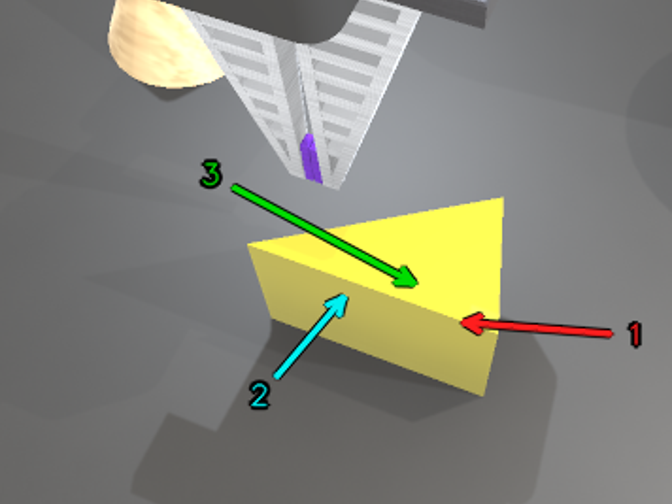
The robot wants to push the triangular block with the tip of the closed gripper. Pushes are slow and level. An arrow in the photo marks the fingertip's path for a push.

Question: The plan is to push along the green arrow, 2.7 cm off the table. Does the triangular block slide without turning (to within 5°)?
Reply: No
